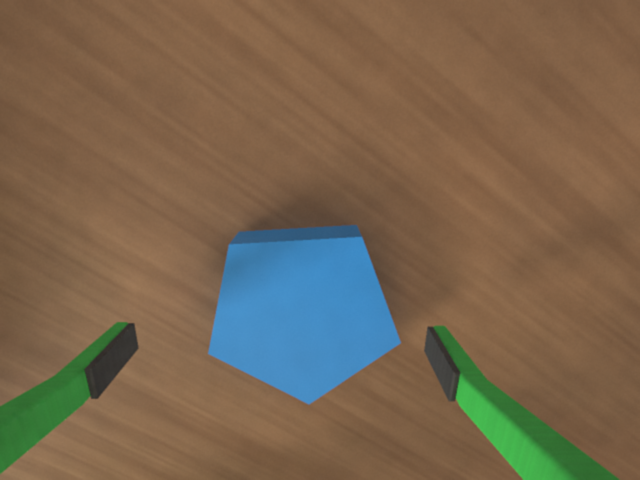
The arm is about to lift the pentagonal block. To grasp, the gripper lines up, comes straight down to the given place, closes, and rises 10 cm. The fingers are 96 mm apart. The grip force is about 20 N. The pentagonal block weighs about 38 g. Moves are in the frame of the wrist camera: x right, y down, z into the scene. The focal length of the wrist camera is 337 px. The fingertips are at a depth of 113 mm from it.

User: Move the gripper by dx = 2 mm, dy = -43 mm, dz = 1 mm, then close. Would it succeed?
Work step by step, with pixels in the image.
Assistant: Open fingertips: [145, 204] and [431, 210]
Their height above the table: 3 mm
Way in: clear.
Between the pads: nothing. They close 1 mm to the side of it.
Answer: No.
